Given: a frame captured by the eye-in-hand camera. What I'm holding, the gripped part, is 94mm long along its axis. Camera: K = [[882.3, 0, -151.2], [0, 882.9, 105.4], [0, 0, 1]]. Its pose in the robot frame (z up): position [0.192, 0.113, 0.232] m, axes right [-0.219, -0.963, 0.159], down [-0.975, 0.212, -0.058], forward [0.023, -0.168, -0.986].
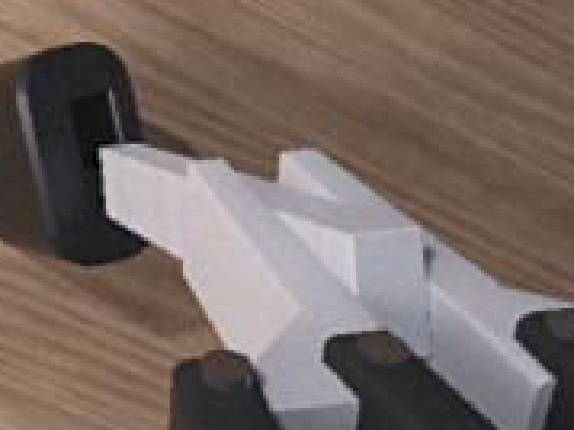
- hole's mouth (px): (98, 132)
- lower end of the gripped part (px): (122, 179)
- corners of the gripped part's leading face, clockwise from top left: (100, 147), (138, 143), (144, 210), (106, 214)
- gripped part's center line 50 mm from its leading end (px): (221, 222)
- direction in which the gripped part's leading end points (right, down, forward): [-0.01, -0.05, 1.00]
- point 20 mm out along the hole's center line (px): (141, 129)
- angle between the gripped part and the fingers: 20°
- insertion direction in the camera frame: [-0.16, 0.06, 0.99]
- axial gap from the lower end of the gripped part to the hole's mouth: 7.1 mm
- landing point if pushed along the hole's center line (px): (107, 178)
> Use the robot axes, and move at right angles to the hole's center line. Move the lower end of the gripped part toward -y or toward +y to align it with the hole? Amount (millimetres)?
-y, 0.3 mm
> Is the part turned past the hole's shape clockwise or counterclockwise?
clockwise
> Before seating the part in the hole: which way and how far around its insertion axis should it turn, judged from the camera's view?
counterclockwise 6°
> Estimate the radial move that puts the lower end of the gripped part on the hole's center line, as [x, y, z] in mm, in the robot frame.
[10.5, -0.3, 0.0]
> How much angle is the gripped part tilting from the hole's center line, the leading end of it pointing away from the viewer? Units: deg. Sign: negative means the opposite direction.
9
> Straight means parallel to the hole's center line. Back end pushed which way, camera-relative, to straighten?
Away from the camera.
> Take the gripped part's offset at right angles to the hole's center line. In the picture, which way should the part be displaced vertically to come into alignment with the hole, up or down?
Up
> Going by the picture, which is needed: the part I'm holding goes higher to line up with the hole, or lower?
higher
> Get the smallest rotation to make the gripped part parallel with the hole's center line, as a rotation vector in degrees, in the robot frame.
[10, 4, 0]
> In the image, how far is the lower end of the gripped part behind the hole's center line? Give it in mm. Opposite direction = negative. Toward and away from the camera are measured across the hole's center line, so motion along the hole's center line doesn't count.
2.0
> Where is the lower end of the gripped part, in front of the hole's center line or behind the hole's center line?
behind
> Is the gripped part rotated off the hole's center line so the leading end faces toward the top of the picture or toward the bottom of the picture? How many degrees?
up, 6°
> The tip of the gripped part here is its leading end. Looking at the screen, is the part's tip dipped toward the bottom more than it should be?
No
